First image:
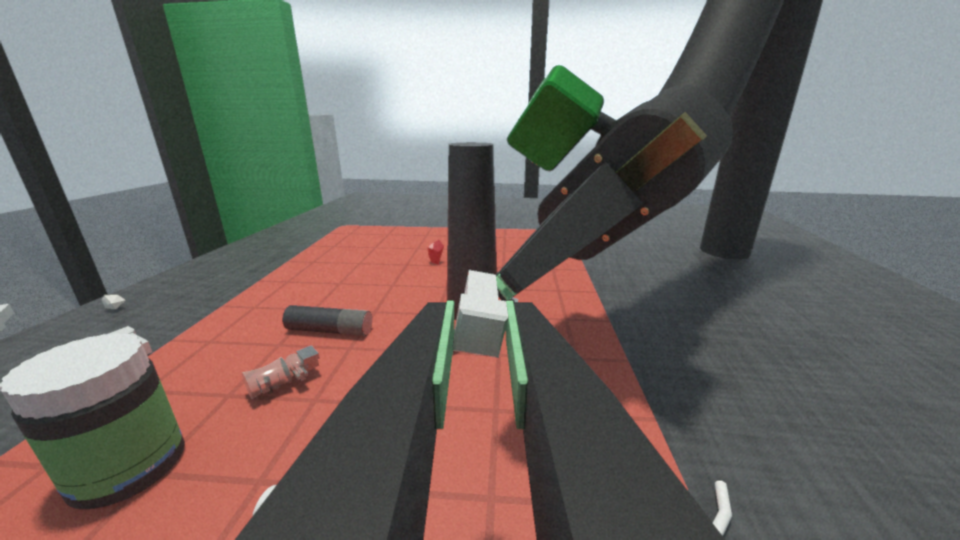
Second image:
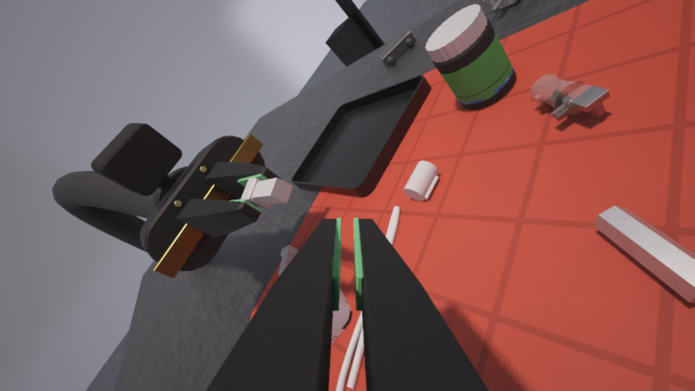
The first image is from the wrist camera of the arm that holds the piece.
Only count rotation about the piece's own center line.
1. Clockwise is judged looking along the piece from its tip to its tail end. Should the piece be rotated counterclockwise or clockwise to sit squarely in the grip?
clockwise
